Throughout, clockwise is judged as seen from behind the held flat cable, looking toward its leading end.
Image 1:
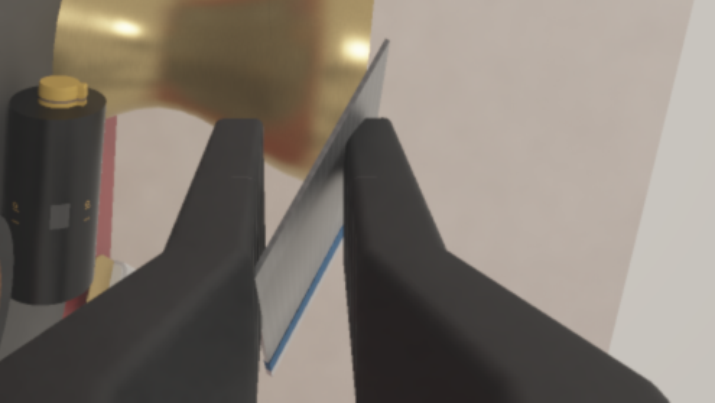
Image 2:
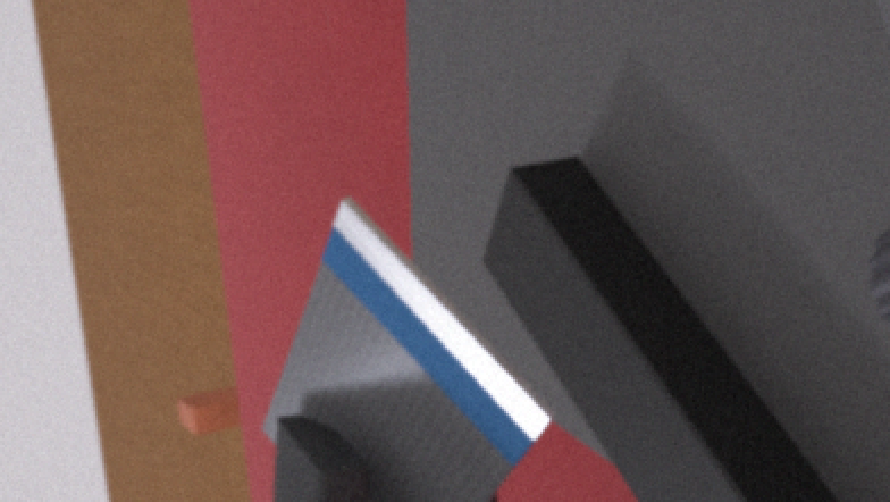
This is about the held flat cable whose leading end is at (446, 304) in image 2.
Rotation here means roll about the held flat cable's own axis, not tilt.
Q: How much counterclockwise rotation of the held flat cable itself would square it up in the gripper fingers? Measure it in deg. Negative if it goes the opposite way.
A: 29
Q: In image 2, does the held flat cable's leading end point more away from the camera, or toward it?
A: toward
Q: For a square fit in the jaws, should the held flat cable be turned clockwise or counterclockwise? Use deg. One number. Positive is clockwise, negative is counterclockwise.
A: -29
